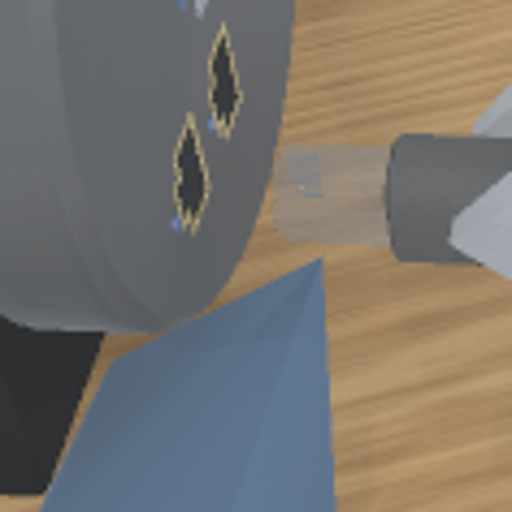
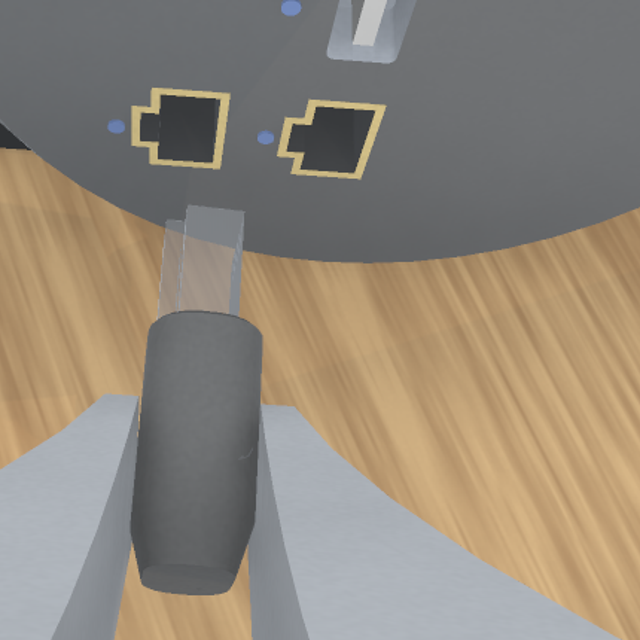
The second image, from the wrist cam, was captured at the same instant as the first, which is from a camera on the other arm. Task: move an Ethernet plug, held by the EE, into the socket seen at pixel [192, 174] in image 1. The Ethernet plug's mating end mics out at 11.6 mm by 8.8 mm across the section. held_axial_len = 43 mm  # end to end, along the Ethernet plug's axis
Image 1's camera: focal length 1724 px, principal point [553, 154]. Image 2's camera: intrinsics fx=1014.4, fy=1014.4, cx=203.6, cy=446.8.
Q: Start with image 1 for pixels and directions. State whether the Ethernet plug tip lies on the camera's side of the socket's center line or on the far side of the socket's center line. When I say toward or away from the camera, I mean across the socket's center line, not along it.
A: far side
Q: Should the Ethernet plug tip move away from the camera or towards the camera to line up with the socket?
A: towards
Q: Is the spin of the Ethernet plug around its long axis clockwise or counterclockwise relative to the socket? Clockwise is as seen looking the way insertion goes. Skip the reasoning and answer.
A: clockwise
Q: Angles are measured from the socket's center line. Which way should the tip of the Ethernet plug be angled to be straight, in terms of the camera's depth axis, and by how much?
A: Toward the camera, 1.8°
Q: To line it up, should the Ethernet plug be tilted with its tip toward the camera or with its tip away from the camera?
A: Tilt it 1.8° with its tip toward the camera.
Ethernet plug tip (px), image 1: [283, 192]
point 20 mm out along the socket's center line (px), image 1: [348, 180]
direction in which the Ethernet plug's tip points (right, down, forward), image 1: [-0.99, -0.04, 0.13]
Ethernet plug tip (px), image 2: [210, 234]
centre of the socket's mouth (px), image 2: [187, 130]
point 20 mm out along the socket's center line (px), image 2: [180, 278]
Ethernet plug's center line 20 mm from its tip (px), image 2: [200, 384]
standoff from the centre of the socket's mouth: 10.1 mm
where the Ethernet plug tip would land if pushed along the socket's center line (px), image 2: [213, 165]
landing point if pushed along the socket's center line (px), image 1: [207, 189]
